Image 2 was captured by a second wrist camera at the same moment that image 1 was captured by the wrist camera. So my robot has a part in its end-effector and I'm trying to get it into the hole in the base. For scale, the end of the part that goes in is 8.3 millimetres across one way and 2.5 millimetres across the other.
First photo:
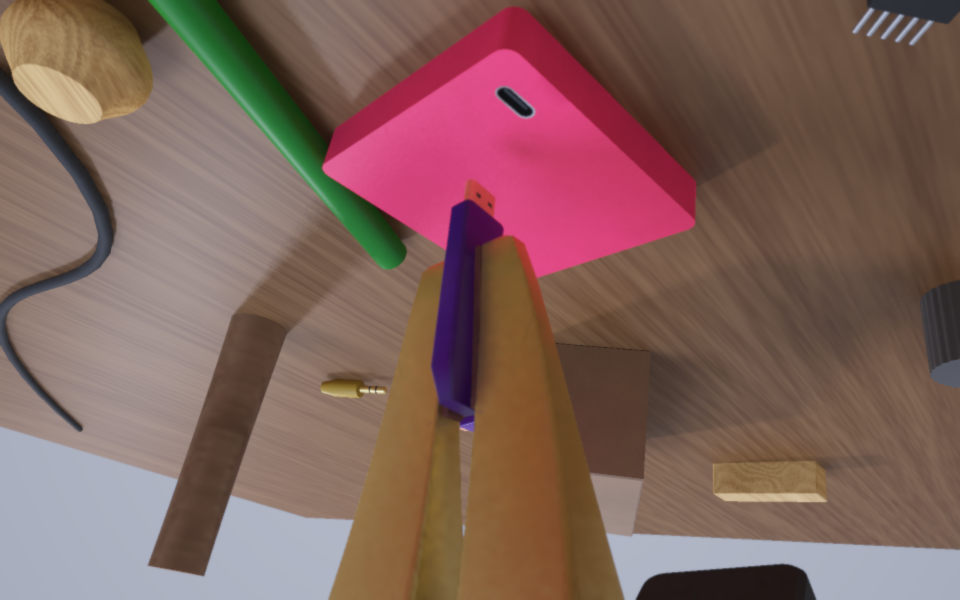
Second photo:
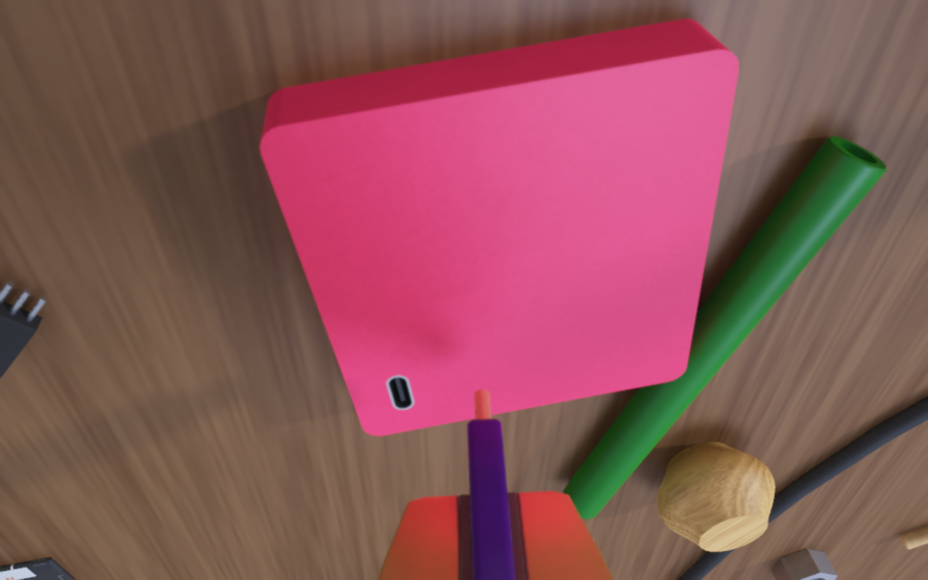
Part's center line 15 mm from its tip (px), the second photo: x=487, y=486
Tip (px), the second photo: x=482, y=404
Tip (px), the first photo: x=480, y=190
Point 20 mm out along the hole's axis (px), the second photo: x=409, y=489
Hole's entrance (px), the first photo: x=515, y=102
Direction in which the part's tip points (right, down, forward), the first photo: [0.08, -0.85, 0.52]
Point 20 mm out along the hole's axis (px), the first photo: x=500, y=184
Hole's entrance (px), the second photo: x=400, y=393
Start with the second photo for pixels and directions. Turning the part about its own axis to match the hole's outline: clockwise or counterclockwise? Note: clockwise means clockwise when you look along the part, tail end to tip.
Counterclockwise
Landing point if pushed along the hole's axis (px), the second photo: x=471, y=354
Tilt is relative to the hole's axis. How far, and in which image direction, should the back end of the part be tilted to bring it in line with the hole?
6° to the right
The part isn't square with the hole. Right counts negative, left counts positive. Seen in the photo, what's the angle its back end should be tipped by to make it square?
-6°
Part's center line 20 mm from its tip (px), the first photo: x=472, y=269
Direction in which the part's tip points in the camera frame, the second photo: [-0.03, -0.67, 0.74]
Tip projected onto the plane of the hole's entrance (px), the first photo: x=489, y=147
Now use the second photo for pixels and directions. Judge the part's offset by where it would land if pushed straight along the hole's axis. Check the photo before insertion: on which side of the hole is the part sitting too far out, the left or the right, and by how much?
The right, 13.6 mm
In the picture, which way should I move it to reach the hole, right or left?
left
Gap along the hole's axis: 11.2 mm
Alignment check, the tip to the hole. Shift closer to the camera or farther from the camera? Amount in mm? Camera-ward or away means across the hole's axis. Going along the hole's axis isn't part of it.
7.5 mm farther
